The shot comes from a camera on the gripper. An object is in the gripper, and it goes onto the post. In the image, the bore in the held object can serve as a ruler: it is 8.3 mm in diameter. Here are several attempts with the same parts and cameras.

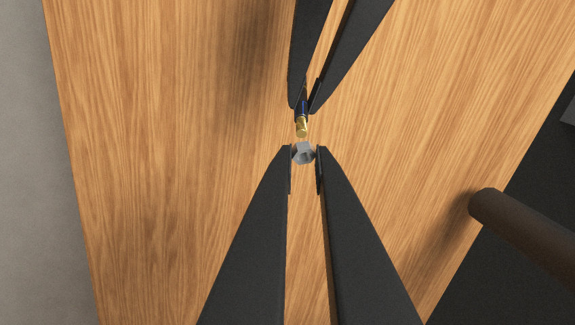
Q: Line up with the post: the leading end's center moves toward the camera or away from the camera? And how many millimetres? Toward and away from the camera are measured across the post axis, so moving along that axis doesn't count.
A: 12.8 mm away
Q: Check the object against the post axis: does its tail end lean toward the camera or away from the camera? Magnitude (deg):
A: 8° away
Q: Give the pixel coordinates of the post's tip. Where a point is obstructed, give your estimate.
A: (301, 134)
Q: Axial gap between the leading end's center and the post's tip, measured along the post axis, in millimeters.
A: 30.5 mm

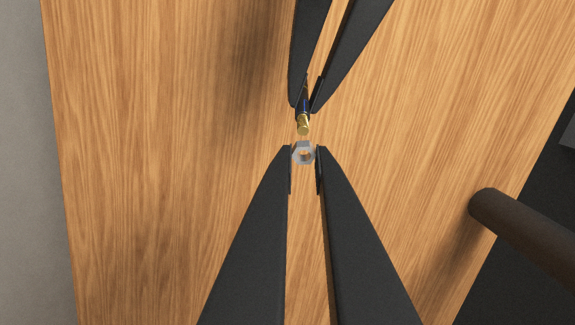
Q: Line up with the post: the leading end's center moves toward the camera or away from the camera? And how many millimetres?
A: 0.0 mm
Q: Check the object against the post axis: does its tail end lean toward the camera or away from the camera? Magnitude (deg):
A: 0°
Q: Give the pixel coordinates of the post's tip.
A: (302, 131)
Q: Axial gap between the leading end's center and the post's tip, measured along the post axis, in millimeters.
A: 20.2 mm

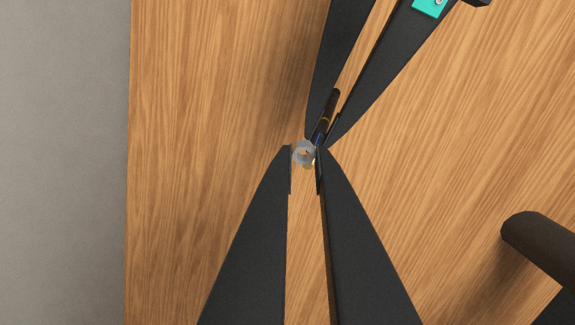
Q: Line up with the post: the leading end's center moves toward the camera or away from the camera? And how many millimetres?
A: 24.6 mm away
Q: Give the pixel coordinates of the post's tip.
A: (307, 165)
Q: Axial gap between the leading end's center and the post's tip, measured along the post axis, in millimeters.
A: 16.6 mm

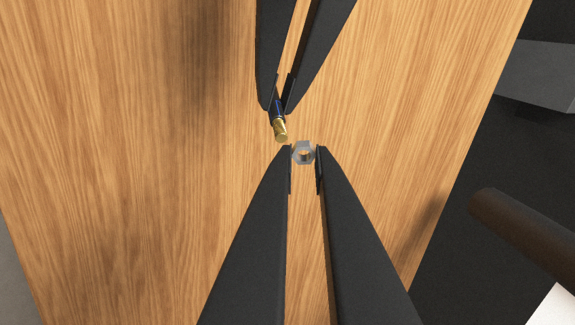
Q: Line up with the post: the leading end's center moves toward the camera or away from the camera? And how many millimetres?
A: 2.6 mm toward
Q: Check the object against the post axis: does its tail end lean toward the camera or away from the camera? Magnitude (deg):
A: 8° toward
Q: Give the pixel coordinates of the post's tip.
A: (281, 138)
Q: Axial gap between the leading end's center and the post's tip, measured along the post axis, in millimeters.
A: 11.4 mm

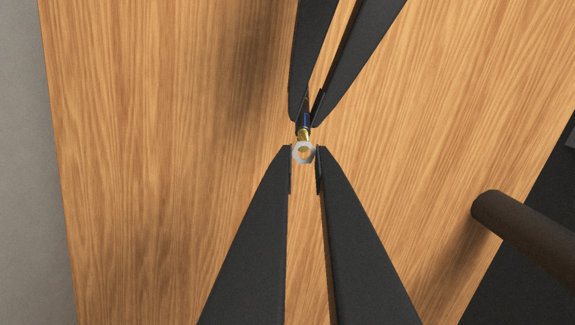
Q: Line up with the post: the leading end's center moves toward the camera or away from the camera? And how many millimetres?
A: 3.1 mm away
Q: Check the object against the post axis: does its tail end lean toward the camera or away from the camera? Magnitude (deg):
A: 29° toward
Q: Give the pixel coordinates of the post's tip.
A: (302, 147)
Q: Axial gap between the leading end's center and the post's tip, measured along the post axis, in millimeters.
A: 8.1 mm

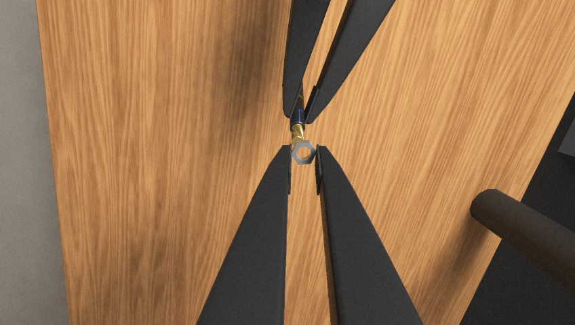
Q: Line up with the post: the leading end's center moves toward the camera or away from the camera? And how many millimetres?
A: 1.7 mm away
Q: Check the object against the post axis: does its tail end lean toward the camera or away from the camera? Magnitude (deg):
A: 19° toward
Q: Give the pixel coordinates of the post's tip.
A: (297, 141)
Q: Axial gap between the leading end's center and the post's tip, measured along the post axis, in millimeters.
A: 12.8 mm

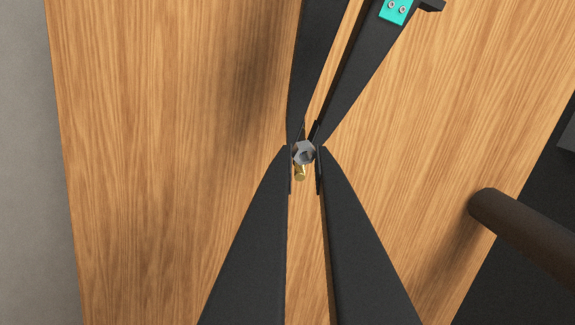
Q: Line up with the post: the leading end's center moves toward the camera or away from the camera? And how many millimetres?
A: 33.4 mm away
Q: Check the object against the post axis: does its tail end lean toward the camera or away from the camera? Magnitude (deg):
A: 5° away
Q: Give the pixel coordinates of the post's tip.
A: (299, 177)
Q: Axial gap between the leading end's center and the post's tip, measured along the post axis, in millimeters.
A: 11.8 mm

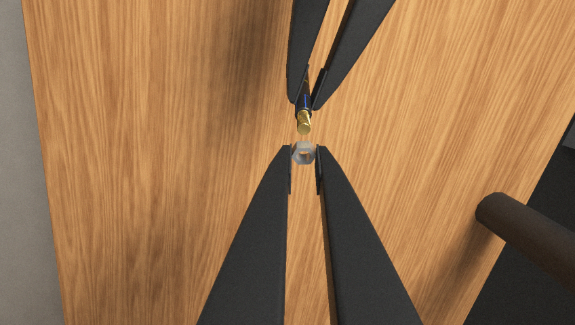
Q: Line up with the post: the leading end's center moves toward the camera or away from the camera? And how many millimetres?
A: 12.8 mm toward
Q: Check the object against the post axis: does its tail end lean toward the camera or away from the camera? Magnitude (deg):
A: 6° away
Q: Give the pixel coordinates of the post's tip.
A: (303, 129)
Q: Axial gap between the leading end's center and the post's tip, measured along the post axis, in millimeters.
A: 0.8 mm
